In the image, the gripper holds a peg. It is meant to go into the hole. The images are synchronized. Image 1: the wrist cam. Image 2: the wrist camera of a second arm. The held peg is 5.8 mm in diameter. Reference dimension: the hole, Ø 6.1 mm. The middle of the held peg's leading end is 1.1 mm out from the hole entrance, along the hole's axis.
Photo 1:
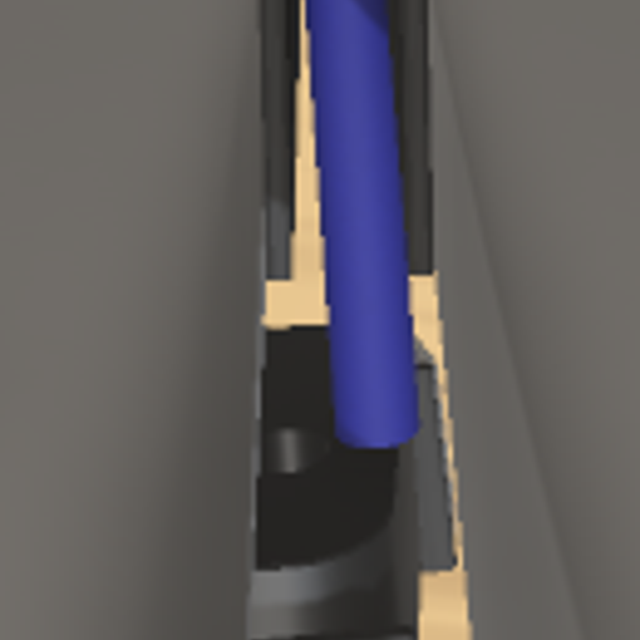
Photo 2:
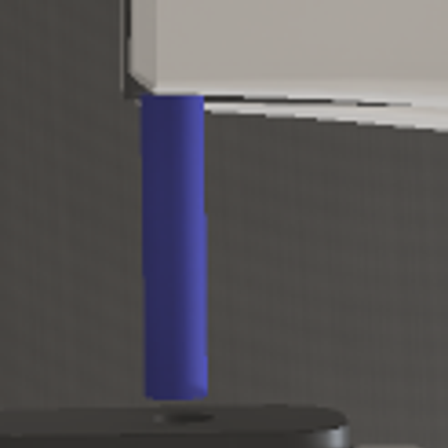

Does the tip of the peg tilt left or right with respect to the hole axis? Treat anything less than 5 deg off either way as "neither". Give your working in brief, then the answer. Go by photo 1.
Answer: Tip at [377, 428]
20 mm back along its center line: [357, 140]
If it were straight, that would be at [357, 140]
The difference has a component of 0.0 px right
At about 14.65 px/mm, that's 0.0 / 14.65 = 0.0 mm
Its back end leans asin(0.0 / 20) = 0° that way
So: neither
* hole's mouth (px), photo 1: [285, 451]
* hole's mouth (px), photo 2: [180, 418]
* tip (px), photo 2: [175, 396]
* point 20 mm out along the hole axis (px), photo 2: [177, 192]
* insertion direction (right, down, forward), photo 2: [0.01, 1.00, 0.06]
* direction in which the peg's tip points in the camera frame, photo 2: [0.01, 1.00, 0.06]
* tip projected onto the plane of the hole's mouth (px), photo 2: [176, 408]
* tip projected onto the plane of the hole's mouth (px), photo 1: [378, 444]
